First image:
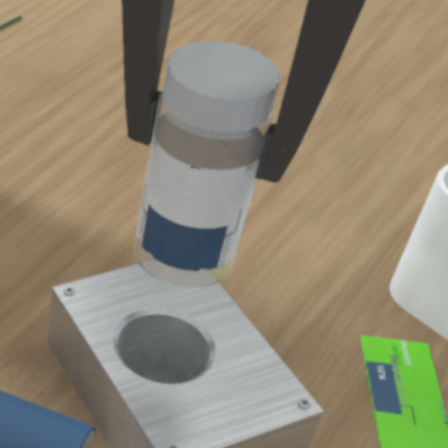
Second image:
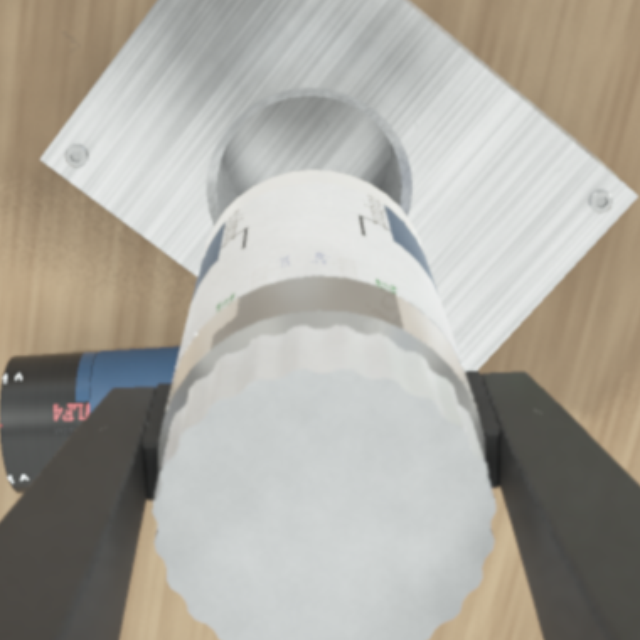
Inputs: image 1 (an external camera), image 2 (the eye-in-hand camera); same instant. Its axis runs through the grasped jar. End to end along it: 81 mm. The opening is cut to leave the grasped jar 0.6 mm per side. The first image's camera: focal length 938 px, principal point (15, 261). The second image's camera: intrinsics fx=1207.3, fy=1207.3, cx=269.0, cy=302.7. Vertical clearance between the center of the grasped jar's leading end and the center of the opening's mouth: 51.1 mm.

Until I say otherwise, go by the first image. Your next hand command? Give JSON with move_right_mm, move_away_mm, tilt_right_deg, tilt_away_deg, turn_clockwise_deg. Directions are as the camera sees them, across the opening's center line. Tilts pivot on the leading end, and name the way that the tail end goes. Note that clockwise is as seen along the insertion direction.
{"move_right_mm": 0.2, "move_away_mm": 1.6, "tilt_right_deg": 0, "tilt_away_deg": 0, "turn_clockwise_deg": 0}
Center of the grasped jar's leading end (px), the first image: (182, 256)
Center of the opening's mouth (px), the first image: (164, 344)
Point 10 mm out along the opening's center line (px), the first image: (167, 328)
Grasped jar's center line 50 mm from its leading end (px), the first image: (206, 149)
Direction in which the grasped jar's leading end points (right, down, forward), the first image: [-0.04, 0.73, 0.68]
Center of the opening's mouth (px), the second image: (309, 190)
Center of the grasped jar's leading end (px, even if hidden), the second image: (313, 276)
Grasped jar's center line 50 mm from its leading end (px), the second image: (318, 400)
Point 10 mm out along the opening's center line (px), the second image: (309, 203)
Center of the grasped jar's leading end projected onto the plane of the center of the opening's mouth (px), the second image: (309, 198)
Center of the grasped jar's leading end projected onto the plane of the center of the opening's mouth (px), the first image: (163, 347)
